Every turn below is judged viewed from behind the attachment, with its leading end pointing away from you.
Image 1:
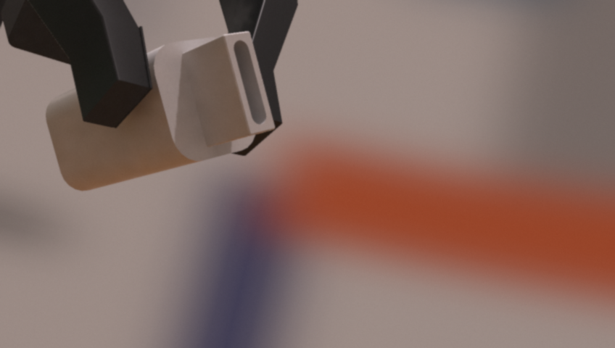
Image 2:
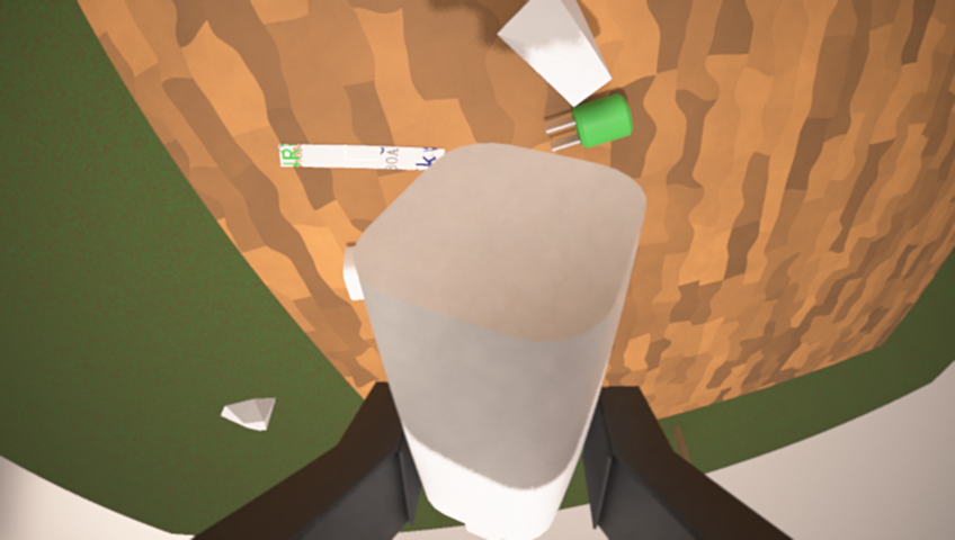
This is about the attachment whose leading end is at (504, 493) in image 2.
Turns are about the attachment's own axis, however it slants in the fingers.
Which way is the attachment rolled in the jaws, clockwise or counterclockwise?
Clockwise
